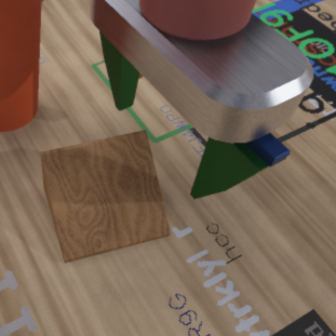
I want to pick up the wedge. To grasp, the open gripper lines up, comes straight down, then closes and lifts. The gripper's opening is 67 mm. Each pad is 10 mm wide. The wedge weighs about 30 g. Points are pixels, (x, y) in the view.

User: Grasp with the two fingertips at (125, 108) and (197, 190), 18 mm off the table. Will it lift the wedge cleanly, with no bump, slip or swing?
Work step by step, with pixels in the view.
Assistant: Way in: clear.
Between the pads: nothing. They close 3 mm to the side of it.
Answer: No.
